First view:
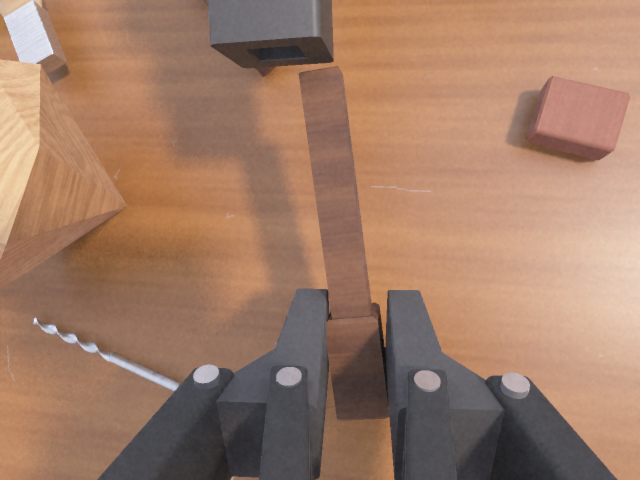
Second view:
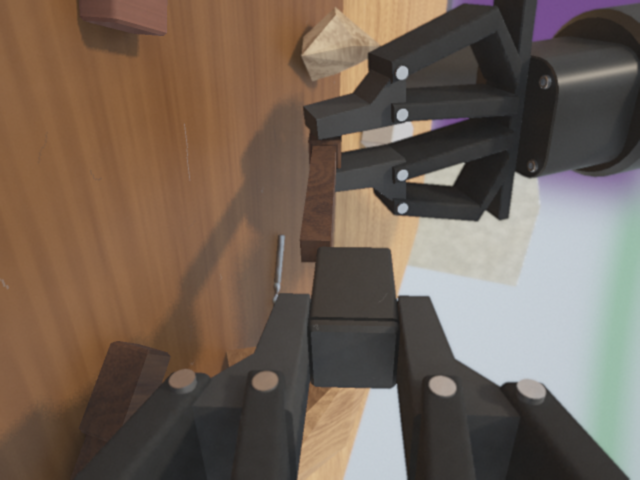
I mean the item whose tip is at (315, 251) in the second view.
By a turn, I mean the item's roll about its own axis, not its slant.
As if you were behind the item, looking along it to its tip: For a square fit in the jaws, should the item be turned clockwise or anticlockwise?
Clockwise
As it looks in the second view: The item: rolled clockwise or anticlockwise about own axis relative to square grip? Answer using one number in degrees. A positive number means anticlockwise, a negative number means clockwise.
-4
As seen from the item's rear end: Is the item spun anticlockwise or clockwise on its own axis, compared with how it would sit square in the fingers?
Anticlockwise
